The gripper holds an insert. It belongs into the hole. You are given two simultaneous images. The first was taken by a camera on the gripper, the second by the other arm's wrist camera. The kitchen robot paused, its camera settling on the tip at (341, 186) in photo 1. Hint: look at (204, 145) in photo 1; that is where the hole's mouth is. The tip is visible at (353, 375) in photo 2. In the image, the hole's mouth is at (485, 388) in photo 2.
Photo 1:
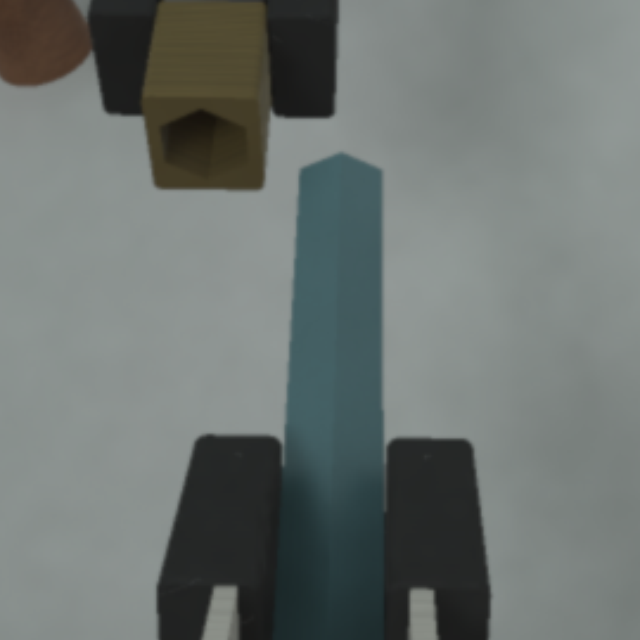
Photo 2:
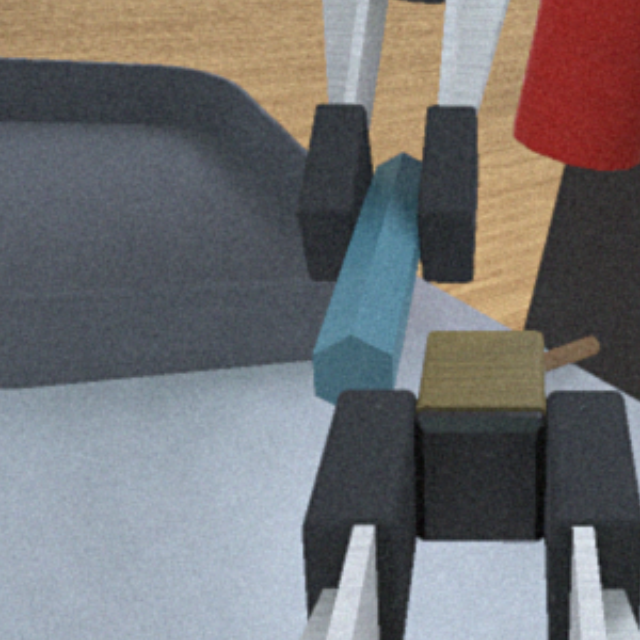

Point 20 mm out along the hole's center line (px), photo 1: (192, 241)
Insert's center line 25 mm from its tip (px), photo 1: (338, 314)
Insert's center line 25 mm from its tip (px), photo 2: (370, 308)
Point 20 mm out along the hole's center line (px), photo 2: (488, 330)
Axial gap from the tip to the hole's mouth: 0.68 cm
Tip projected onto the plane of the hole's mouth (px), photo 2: (347, 396)
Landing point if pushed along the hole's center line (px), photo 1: (342, 154)
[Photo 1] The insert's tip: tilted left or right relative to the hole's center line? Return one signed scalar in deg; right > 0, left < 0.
0
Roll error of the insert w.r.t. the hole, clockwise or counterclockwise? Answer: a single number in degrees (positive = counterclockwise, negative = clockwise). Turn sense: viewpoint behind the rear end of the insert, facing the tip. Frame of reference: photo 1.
0
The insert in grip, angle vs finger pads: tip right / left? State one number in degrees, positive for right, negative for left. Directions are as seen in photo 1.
-1
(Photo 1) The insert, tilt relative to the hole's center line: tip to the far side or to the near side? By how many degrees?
0°
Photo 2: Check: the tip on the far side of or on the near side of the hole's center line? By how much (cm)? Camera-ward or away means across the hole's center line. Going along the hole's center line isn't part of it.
0.49 cm to the far side
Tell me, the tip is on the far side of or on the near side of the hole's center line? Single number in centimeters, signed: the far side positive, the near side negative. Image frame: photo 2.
0.49
